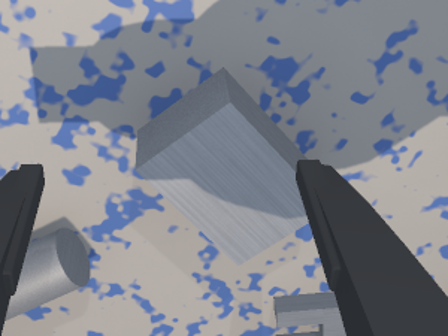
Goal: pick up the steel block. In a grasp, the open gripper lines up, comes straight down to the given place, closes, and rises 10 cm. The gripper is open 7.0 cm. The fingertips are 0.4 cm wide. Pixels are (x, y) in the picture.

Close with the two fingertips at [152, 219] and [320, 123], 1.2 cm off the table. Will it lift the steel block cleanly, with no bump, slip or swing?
Yes.
